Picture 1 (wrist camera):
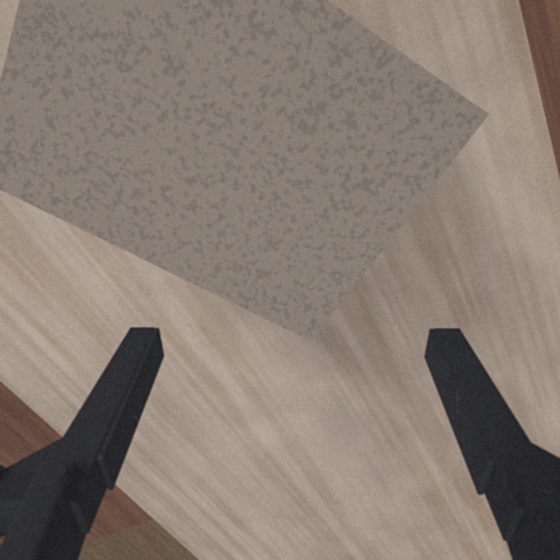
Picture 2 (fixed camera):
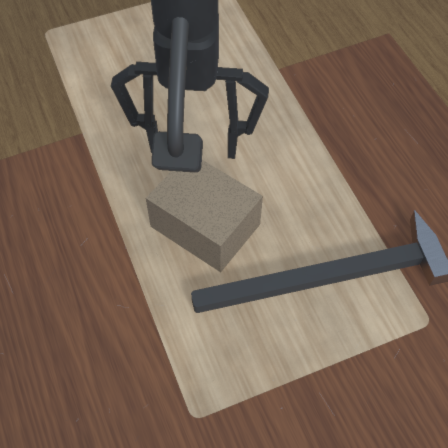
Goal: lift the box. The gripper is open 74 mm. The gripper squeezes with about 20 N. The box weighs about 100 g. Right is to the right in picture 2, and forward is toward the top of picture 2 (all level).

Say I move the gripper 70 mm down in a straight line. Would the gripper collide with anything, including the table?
Yes
